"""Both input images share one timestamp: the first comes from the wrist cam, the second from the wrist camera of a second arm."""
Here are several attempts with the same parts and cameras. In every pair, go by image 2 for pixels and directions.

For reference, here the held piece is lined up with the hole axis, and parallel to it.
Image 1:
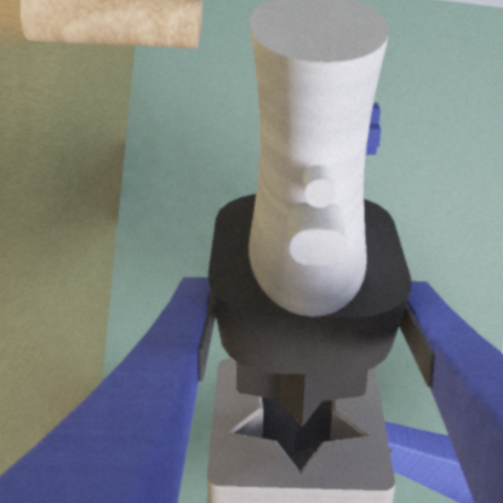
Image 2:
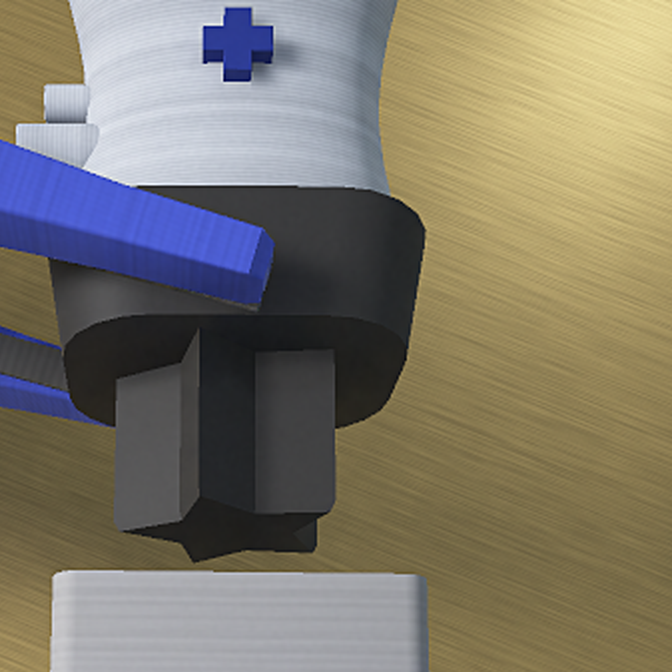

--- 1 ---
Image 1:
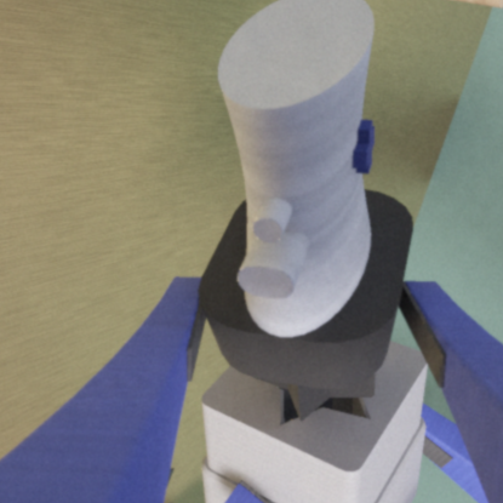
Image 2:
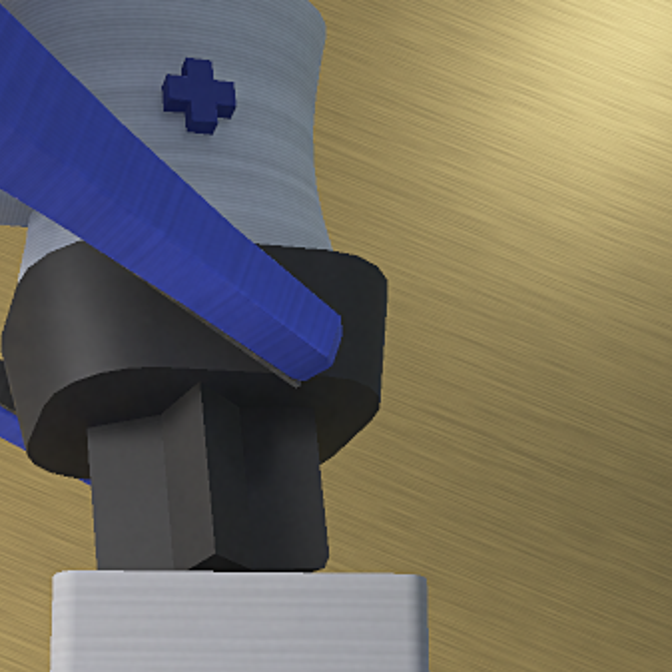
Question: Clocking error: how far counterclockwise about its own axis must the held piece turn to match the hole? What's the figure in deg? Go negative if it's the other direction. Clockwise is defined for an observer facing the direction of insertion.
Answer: -16

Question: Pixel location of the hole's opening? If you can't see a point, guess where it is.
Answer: [230, 617]

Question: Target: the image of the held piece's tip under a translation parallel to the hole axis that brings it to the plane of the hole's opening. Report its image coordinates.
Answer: [213, 615]

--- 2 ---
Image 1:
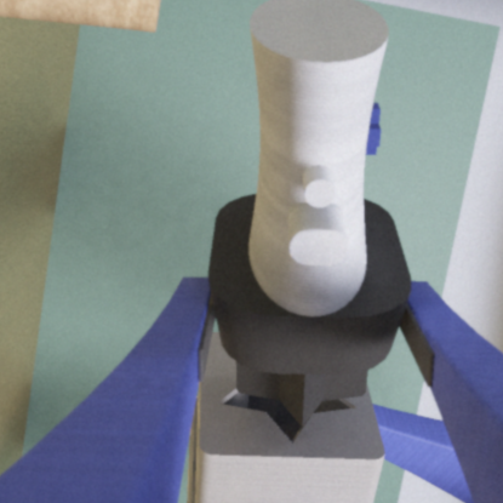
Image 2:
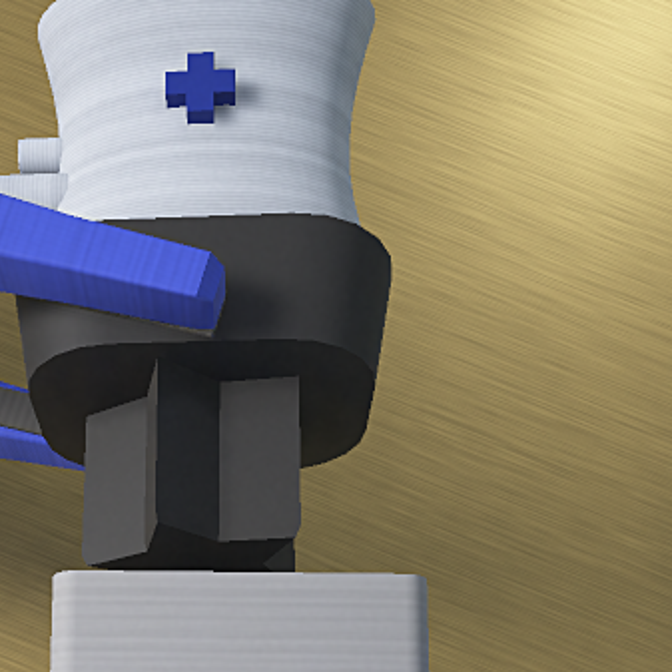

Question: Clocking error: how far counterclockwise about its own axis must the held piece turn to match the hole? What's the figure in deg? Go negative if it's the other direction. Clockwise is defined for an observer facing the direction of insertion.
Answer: 4

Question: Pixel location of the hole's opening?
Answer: [230, 617]

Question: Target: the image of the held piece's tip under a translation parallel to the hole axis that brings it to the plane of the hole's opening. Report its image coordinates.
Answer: [199, 612]

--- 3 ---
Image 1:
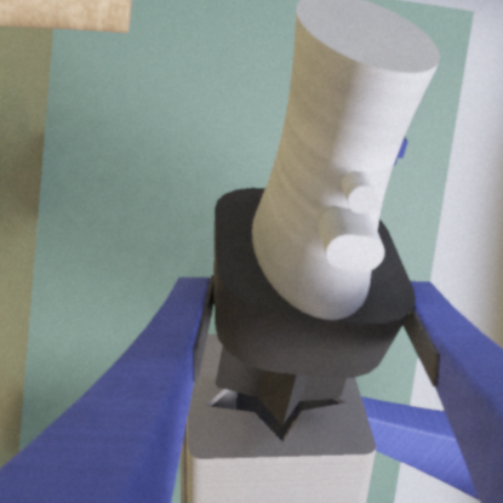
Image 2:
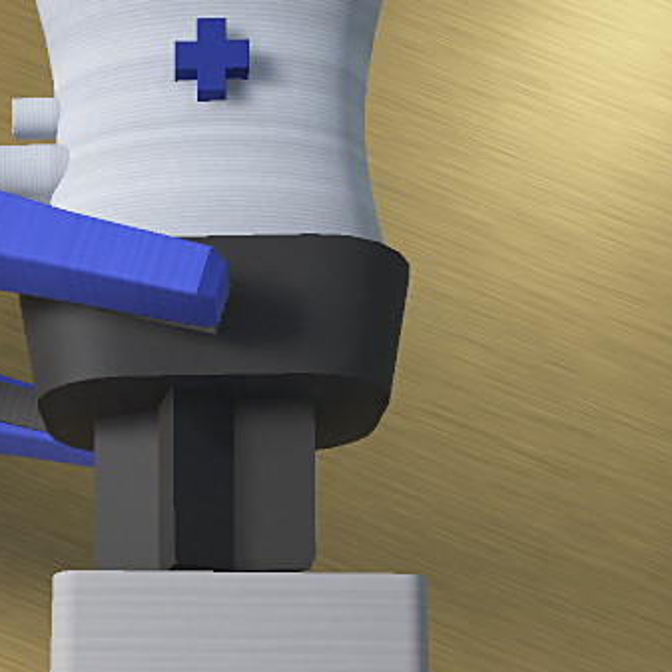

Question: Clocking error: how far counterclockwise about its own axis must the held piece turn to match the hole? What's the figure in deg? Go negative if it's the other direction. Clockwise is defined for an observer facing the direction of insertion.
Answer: 2

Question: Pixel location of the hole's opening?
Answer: [230, 617]

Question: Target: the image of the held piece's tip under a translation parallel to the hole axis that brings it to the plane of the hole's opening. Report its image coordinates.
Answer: [212, 617]
